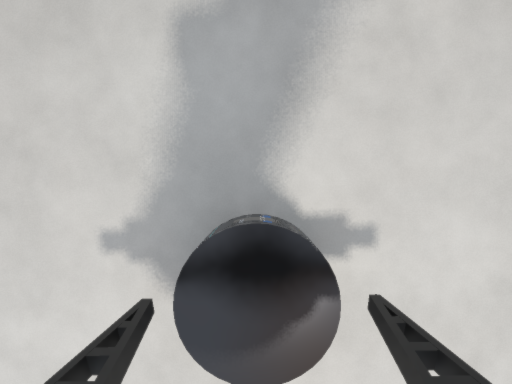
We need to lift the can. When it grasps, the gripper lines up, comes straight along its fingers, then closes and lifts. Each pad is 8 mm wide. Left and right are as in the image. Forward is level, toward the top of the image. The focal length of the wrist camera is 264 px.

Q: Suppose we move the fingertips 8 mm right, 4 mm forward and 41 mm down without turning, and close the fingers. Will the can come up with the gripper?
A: No

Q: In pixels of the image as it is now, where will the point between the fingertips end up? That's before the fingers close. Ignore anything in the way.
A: (273, 264)

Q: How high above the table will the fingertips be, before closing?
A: 12 mm

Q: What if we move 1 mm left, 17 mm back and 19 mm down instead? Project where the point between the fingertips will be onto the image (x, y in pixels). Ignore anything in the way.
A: (258, 318)

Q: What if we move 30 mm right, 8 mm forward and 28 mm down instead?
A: (314, 265)

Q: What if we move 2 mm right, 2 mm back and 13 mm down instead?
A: (264, 294)
